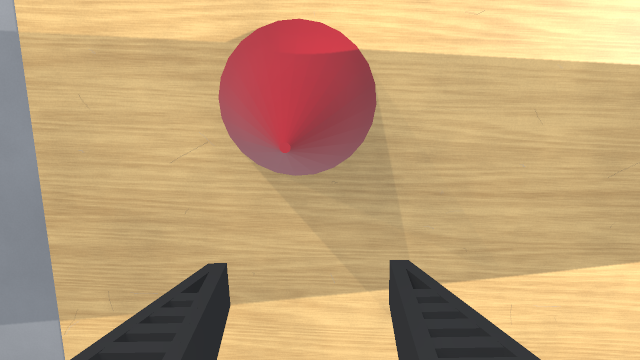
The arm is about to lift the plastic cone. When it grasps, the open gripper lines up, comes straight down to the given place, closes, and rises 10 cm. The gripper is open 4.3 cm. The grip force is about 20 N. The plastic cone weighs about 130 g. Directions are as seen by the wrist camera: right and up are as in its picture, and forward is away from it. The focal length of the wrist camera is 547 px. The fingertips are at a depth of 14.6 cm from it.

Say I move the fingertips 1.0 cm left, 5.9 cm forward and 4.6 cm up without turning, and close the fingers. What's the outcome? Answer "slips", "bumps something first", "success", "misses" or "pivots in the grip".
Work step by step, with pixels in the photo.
Open fingertips: (227, 131) and (341, 129)
Their height above the table: 6.5 cm
Way in: clear.
The fingers overlap it by 2.1 cm from their tips.
Width at the pads: 2.1 cm
Once gripped, the pads press on it about 25° from head-on.
Weight: about 130 g
Center of mass: (294, 110), 0.1 cm horizontally from the middle of where it's gripped
The pads can hold that.
Answer: success
